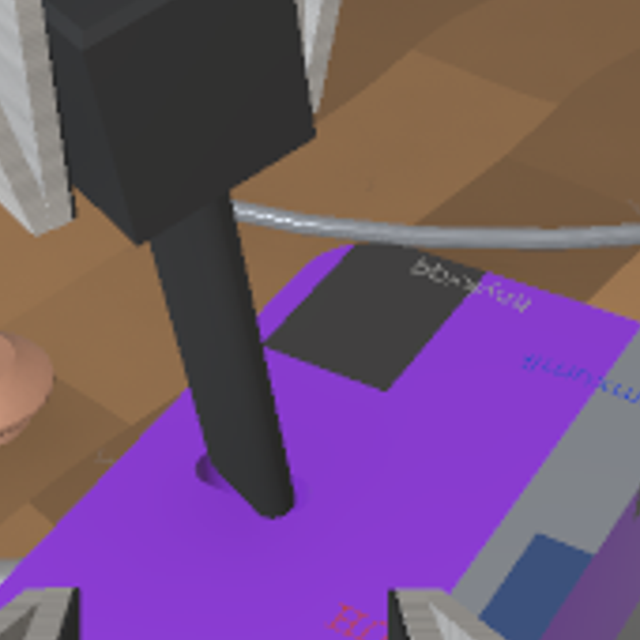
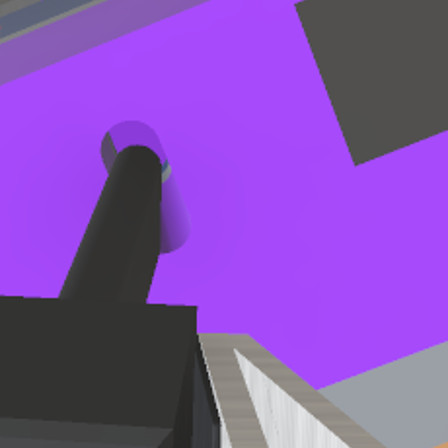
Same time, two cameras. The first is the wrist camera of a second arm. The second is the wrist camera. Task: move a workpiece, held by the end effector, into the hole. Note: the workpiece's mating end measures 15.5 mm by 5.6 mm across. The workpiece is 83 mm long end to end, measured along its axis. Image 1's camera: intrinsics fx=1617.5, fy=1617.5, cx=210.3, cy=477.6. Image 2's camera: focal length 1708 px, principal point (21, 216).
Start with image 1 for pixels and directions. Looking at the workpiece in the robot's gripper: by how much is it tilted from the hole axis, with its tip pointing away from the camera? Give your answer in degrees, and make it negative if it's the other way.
+7

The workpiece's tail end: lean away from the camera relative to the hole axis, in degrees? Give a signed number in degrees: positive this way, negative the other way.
-7

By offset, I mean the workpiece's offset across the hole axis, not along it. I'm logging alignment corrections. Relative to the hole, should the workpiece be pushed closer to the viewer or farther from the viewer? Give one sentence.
It should be pushed farther from the viewer.

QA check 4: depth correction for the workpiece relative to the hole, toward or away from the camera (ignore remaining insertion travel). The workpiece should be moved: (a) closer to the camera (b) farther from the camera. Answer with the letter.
b

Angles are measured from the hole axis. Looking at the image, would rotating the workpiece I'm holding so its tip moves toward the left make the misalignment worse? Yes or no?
No

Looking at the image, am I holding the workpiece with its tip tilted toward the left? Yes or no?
No

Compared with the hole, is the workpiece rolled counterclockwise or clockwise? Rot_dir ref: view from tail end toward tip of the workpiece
Clockwise

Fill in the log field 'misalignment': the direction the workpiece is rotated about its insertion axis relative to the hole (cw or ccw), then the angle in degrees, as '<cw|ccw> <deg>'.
cw 22
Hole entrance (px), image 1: (252, 480)
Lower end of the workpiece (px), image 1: (252, 479)
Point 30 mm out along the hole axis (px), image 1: (238, 303)
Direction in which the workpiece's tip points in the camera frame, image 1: [0.17, 0.60, 0.79]
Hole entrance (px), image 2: (146, 187)
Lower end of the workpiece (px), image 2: (137, 207)
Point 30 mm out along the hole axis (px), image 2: (162, 260)
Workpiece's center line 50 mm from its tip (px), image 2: (79, 379)
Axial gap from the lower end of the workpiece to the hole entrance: 2.4 mm
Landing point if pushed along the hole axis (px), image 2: (136, 202)
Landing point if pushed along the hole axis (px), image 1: (253, 491)

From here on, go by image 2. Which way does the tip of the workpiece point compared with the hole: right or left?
Right
